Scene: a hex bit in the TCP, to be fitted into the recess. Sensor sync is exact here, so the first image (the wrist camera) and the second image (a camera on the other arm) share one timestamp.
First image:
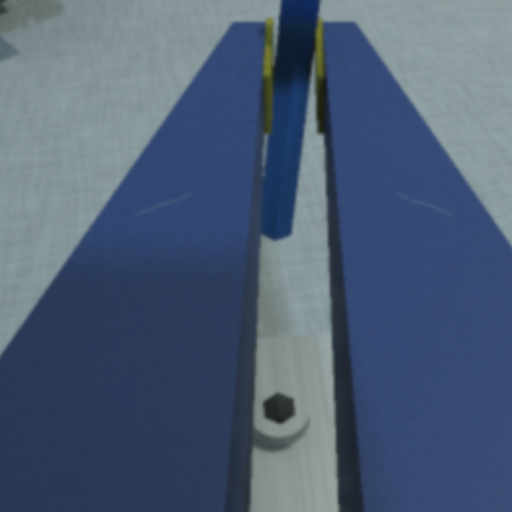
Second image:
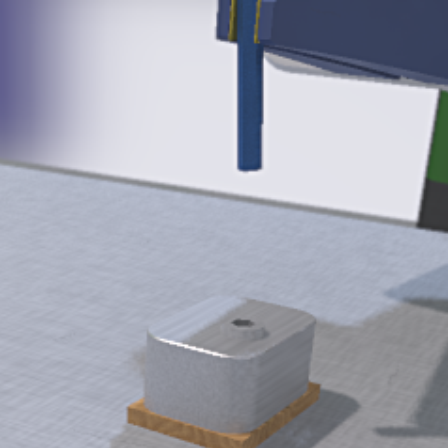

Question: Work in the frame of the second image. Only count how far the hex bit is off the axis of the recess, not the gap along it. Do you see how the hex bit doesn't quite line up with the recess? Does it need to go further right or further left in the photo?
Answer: It needs to go further right.
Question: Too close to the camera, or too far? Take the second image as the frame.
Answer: Too close.
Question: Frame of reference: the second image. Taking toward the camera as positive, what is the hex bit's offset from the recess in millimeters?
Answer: 4.2 mm
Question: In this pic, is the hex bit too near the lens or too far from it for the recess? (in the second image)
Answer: Too near
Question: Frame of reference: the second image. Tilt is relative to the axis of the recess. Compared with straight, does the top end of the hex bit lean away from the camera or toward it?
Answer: away
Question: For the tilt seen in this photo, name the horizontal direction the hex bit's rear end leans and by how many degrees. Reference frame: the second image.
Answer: Left, 5°
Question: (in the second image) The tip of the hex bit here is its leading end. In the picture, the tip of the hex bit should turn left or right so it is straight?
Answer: left
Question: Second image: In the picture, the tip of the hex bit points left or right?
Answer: right
